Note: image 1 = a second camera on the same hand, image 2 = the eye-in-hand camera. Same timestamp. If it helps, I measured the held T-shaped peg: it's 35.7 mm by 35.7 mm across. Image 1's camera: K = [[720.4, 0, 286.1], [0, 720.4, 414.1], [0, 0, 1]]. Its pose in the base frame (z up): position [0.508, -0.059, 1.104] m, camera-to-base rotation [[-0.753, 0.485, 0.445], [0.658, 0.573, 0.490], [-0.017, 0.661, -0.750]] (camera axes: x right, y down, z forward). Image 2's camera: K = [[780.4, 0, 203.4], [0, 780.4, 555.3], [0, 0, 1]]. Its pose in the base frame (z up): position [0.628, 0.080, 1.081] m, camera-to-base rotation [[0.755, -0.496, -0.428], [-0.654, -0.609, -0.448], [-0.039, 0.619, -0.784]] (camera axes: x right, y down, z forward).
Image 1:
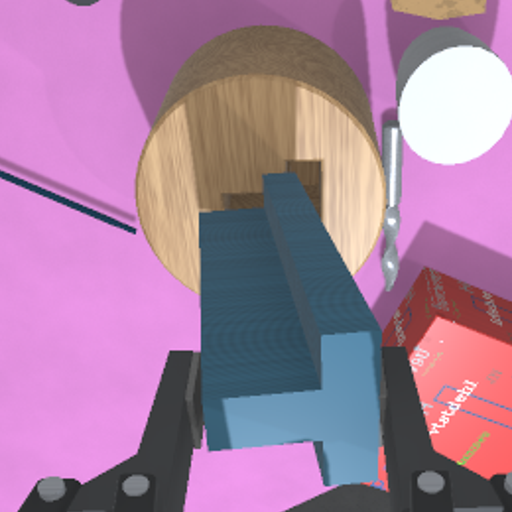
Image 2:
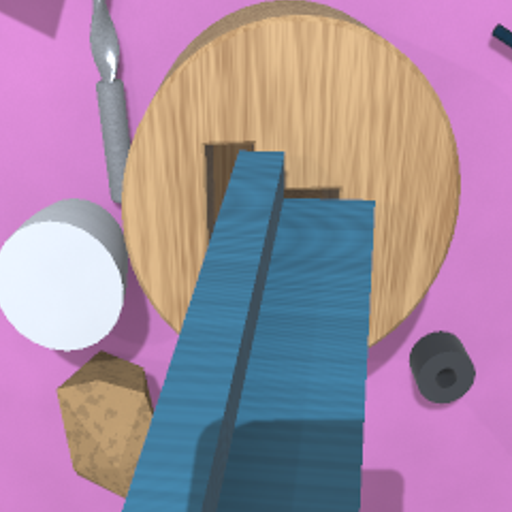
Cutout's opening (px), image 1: x=272, y=210
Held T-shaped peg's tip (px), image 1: x=248, y=224
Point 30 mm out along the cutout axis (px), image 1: x=270, y=249
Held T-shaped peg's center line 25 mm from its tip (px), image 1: x=253, y=245
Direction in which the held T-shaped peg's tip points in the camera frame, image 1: [-0.11, -0.50, 0.86]
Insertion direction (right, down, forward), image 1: [0.02, -0.66, 0.75]
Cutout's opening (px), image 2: x=272, y=216
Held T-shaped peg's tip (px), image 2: x=305, y=220
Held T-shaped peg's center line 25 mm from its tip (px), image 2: x=297, y=267
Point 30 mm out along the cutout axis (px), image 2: x=276, y=249
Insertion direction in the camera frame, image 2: [0.04, -0.62, 0.78]
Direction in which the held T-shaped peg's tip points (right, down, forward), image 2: [0.16, -0.75, 0.64]
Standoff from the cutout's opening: 9.2 mm
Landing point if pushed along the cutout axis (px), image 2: x=303, y=211
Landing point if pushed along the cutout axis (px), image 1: x=250, y=213
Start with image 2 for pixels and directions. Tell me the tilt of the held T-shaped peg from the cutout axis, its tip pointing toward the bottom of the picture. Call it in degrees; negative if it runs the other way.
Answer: -11
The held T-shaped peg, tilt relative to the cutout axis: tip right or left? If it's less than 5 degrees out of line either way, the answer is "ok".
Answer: Right
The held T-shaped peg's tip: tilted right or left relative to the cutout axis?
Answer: Right
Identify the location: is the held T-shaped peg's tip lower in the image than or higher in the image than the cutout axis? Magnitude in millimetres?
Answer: Higher, 1.4 mm
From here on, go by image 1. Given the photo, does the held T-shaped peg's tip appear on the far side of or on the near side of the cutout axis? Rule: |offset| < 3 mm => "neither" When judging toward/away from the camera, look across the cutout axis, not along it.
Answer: neither
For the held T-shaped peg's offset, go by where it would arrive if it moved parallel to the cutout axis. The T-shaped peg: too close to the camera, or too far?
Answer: Too far
